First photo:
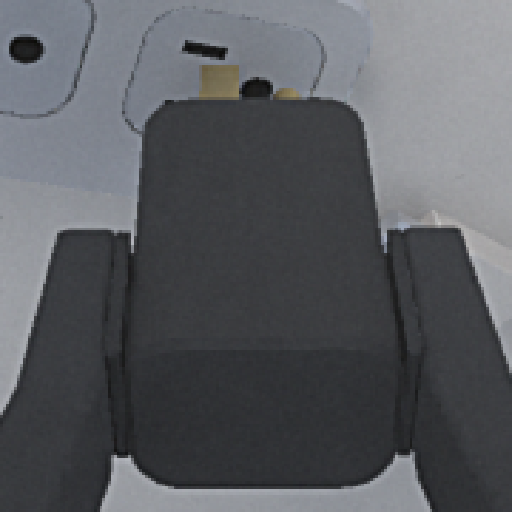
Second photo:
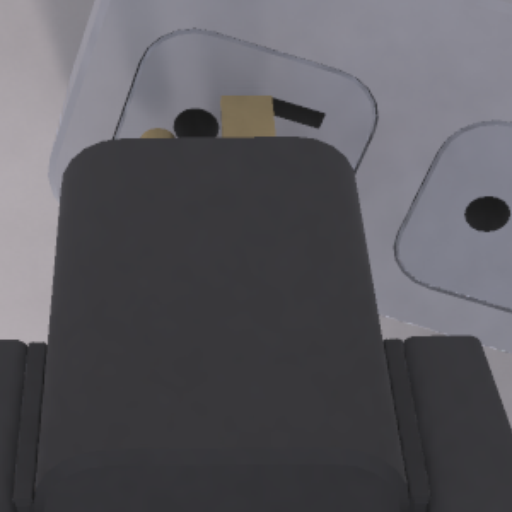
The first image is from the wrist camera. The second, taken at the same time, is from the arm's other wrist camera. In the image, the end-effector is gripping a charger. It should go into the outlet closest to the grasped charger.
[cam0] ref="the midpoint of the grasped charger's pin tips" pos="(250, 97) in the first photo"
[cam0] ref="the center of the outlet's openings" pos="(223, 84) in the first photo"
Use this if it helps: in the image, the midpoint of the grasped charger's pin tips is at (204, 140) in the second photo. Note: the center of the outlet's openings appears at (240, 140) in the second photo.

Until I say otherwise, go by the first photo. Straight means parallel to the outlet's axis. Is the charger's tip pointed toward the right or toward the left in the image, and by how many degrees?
Toward the right, 5°
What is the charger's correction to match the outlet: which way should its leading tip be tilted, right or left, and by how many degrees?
Left, 5 degrees
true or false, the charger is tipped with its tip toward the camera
false
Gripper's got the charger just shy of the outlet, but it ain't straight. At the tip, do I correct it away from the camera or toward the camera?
Toward
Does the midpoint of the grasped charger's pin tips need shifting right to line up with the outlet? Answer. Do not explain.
no
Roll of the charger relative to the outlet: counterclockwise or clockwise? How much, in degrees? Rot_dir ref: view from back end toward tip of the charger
18° counterclockwise
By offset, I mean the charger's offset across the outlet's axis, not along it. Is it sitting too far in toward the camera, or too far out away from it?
Too far out away from it
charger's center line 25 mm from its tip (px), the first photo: (254, 201)
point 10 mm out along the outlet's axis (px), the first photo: (228, 124)
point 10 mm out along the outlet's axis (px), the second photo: (236, 187)
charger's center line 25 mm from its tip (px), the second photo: (209, 275)
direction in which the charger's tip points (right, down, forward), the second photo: [0.01, -0.54, 0.84]
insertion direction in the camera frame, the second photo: [0.10, -0.51, 0.85]
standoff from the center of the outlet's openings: 2.2 mm
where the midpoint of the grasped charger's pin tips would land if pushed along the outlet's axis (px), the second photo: (205, 130)
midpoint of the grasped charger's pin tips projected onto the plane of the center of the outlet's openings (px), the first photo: (249, 89)
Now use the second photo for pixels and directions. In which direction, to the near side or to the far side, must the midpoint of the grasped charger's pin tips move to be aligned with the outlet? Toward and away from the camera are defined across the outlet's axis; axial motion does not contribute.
far side
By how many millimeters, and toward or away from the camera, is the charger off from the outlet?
1.0 mm toward the camera.
